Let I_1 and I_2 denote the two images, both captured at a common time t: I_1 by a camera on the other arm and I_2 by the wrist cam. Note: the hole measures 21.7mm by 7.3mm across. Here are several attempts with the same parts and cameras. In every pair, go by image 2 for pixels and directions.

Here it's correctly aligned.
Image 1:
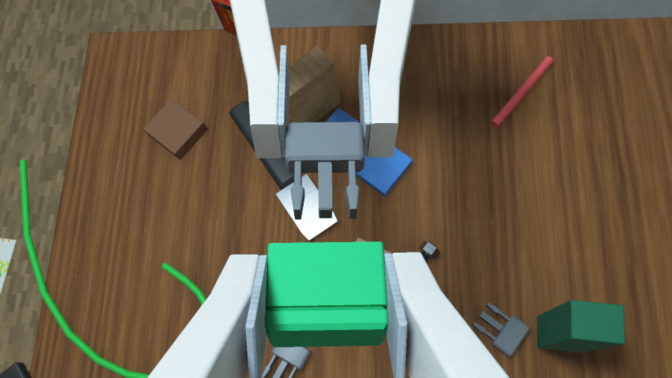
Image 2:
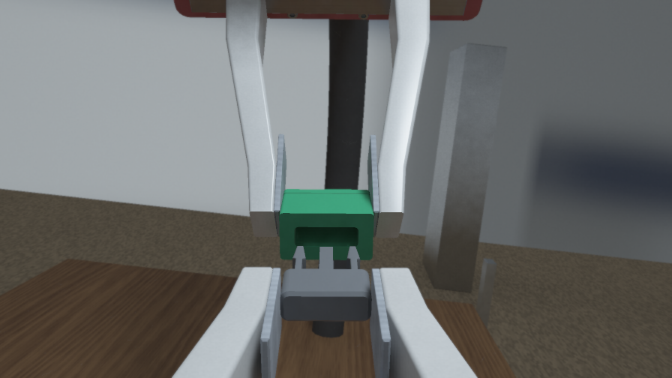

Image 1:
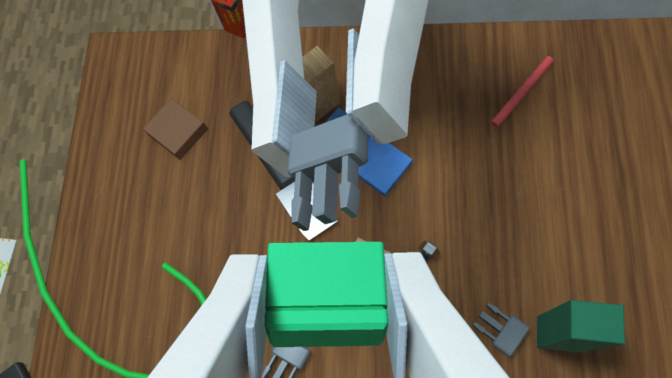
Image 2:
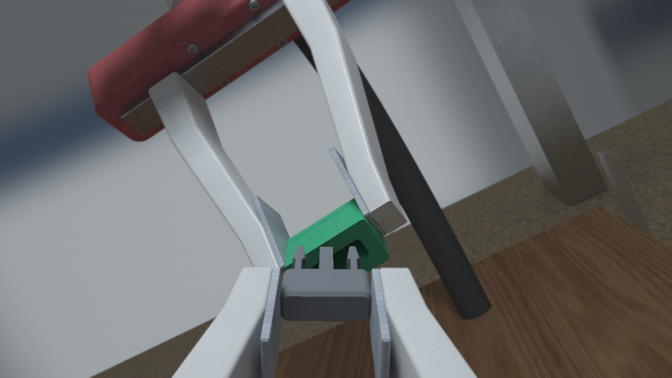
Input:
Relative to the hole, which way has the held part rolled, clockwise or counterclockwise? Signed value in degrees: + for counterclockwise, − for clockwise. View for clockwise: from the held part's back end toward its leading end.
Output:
-33.8
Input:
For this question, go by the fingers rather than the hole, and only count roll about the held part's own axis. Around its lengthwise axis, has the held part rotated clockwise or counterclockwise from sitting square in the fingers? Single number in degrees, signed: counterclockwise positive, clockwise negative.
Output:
0.0
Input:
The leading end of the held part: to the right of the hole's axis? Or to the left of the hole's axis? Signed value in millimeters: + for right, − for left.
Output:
-3.3
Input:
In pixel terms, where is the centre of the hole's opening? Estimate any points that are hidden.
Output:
[337, 263]

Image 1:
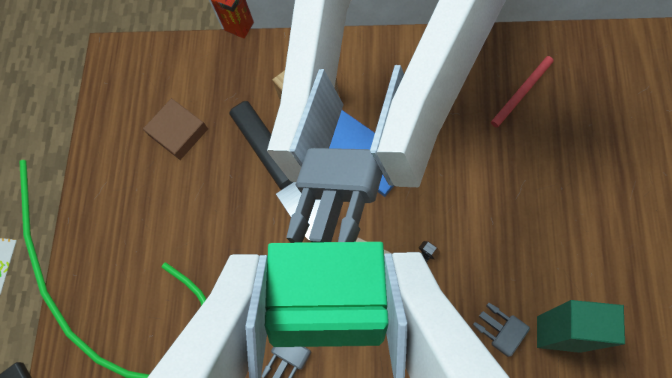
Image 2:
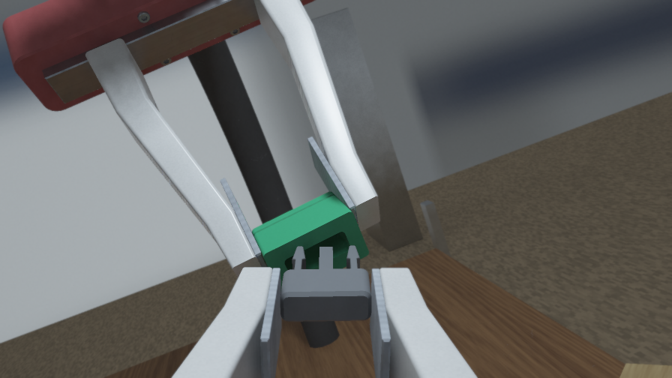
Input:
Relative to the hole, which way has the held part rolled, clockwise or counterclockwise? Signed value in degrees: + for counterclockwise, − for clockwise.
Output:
-20.7
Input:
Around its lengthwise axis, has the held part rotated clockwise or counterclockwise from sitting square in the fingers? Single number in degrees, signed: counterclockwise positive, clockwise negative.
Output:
1.3
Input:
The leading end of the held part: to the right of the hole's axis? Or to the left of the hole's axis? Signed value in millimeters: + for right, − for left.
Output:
1.9
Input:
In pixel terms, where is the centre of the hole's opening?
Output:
[317, 254]
